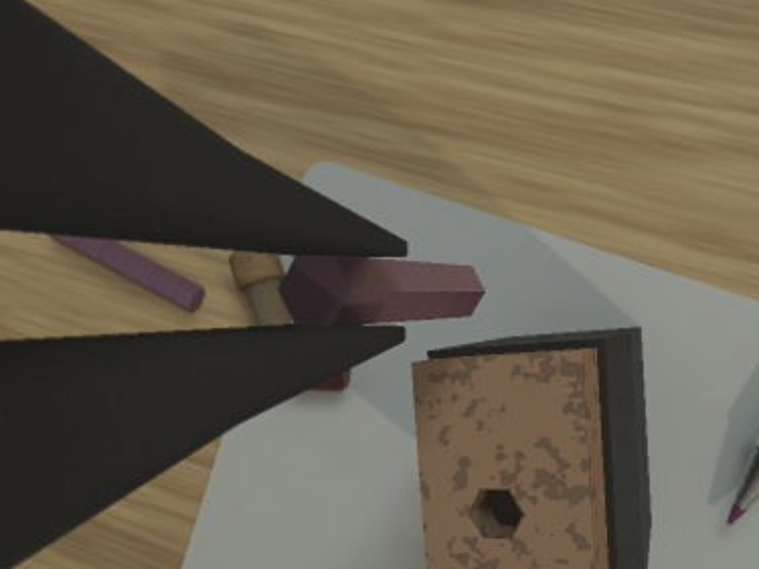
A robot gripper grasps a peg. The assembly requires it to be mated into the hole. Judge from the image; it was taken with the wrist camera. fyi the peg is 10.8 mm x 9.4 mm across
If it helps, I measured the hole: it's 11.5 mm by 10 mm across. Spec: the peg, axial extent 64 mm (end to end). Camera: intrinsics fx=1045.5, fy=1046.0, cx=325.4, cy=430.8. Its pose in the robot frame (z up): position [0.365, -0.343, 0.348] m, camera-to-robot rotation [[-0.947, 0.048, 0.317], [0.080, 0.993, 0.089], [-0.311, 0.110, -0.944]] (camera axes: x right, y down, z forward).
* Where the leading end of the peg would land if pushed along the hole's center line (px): [475, 291]
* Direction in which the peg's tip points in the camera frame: [0.41, -0.12, 0.90]

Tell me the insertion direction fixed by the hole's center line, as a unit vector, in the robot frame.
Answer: [-0.11, 0.00, -0.99]

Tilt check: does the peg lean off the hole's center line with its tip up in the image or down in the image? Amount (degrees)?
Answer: 0°
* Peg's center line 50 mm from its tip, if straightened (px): [353, 289]

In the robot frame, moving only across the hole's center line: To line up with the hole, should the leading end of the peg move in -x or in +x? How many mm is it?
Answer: -x, 1 mm
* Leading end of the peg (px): [457, 291]

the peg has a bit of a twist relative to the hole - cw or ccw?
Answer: cw

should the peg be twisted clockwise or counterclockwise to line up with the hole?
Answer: counterclockwise

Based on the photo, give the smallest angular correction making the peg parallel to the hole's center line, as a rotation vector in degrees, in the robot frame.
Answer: [0, 0, 0]
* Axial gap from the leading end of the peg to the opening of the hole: 12 mm

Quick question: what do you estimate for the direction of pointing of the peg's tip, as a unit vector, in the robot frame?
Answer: [-0.11, 0.00, -0.99]
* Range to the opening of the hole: 21.4 cm
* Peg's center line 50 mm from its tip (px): [353, 290]
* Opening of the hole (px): [494, 515]
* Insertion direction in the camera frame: [0.41, -0.11, 0.90]
